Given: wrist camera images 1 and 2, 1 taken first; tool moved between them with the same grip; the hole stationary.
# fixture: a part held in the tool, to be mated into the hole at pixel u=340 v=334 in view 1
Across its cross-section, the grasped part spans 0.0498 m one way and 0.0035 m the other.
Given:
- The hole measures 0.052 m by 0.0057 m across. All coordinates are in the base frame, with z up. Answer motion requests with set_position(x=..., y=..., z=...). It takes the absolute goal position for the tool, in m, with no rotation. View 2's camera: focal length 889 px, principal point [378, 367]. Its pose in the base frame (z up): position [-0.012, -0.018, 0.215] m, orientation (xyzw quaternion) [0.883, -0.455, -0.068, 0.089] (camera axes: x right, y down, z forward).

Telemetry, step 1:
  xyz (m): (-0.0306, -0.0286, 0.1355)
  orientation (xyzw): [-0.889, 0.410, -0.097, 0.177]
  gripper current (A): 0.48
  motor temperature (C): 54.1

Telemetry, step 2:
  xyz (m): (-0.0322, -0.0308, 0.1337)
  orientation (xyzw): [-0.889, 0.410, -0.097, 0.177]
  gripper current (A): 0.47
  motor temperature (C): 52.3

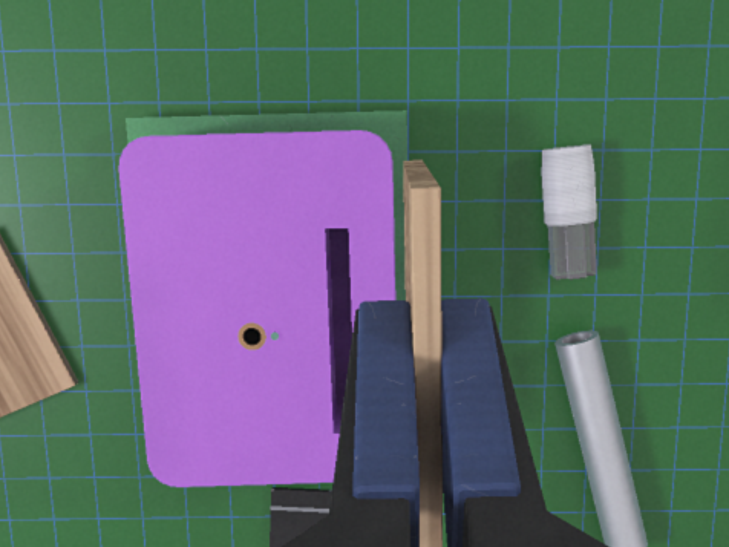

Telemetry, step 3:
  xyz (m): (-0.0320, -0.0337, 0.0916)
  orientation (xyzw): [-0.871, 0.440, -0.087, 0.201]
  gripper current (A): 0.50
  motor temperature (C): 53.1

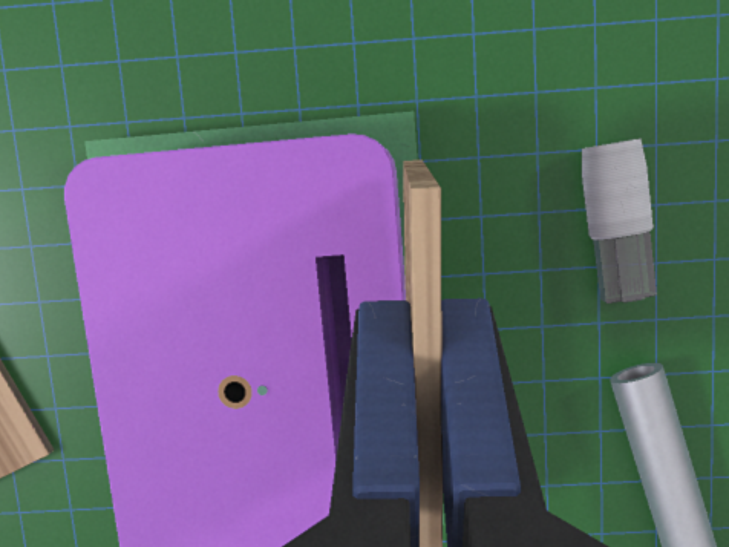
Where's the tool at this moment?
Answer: (-0.0320, -0.0337, 0.0916)

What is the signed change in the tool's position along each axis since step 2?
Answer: (0.0002, -0.0029, -0.0421)

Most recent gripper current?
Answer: 0.50 A
